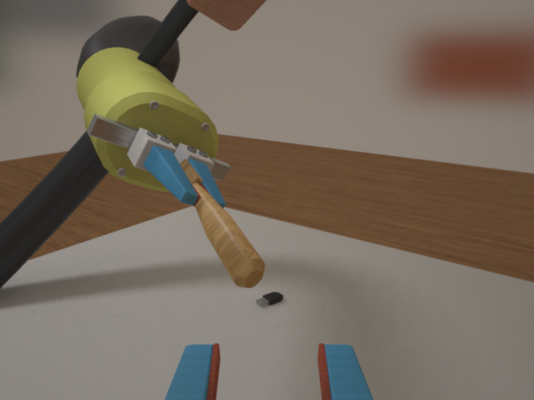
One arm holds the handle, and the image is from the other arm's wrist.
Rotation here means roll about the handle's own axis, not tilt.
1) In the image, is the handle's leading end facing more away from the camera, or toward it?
Toward
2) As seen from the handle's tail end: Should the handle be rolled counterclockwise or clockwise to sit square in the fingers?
Clockwise
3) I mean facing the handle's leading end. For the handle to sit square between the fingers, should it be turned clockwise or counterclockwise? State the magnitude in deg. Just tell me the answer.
Counterclockwise, 17°
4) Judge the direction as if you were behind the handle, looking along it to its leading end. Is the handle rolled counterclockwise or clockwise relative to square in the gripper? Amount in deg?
Counterclockwise, 17°
